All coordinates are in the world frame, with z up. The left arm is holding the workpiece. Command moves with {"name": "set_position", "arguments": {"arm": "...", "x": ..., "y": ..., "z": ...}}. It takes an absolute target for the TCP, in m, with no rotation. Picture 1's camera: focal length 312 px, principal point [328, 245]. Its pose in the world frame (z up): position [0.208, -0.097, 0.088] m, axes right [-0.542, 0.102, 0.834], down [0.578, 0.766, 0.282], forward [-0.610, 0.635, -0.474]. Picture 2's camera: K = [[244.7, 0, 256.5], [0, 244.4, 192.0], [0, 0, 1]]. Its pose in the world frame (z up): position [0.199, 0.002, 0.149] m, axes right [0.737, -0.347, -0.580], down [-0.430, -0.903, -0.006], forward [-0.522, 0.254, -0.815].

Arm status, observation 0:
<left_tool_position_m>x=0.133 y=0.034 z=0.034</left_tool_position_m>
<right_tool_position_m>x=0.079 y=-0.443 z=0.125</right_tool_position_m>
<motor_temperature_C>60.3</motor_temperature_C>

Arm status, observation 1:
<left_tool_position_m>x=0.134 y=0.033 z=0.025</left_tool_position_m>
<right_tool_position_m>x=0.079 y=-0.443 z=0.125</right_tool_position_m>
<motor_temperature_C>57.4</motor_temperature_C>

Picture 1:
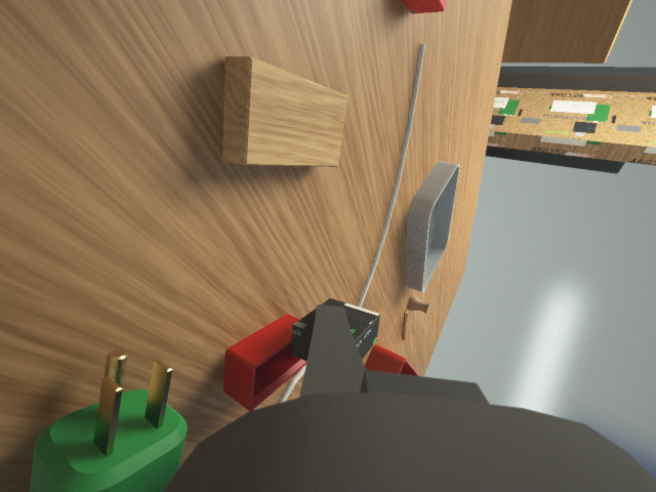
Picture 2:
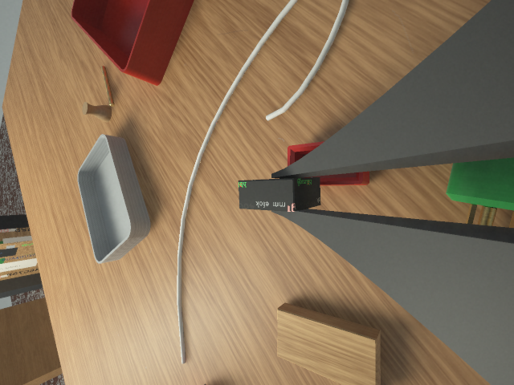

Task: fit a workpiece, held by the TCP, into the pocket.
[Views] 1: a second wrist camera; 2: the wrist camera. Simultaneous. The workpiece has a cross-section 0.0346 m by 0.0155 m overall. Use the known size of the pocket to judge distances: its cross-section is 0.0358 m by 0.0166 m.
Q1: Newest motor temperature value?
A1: 57.4 C
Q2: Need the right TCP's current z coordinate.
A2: 0.125 m
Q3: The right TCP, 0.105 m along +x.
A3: {"name": "set_position", "arguments": {"arm": "right", "x": 0.184, "y": -0.443, "z": 0.125}}
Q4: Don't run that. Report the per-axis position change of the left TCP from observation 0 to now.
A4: x=0.001 y=-0.001 z=-0.009
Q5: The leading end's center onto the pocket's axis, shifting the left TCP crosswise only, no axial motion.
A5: {"name": "set_position", "arguments": {"arm": "left", "x": 0.156, "y": 0.040, "z": 0.025}}
